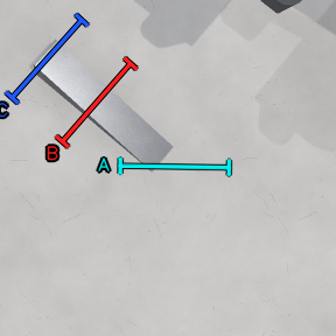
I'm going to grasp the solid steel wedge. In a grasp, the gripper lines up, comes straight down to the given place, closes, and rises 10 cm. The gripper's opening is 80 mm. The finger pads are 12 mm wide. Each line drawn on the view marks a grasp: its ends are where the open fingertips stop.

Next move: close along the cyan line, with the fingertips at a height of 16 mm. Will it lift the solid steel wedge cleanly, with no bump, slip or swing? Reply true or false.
false
